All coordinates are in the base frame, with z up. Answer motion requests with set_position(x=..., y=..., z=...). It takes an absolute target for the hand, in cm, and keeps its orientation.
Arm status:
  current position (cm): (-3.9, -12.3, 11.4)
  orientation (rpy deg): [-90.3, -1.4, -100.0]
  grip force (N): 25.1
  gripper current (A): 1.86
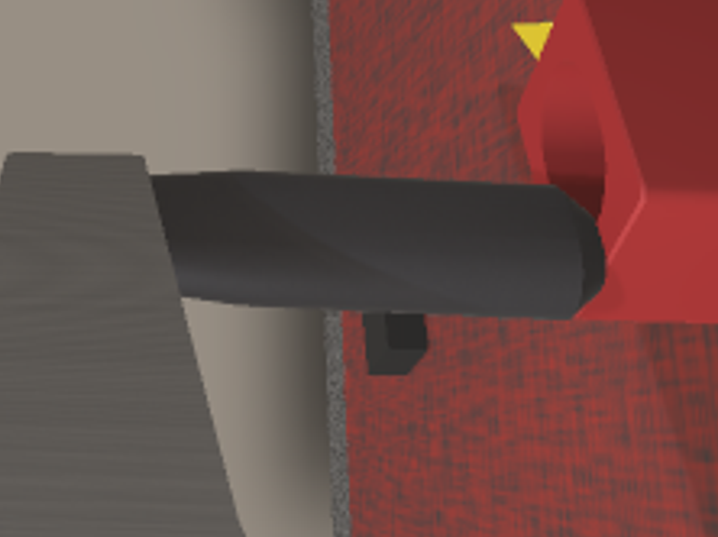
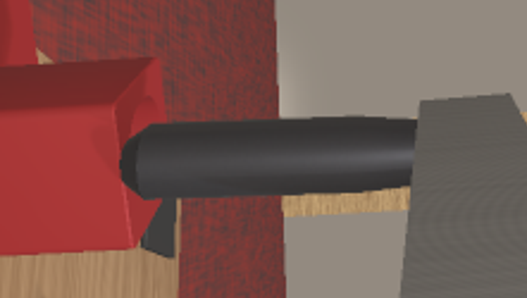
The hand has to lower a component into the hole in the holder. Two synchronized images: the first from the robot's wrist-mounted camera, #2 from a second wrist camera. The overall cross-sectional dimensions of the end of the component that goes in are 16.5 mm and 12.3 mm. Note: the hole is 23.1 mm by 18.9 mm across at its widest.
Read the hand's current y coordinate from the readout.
-12.3

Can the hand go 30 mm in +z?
set_position(x=-3.9, y=-12.3, z=14.4)
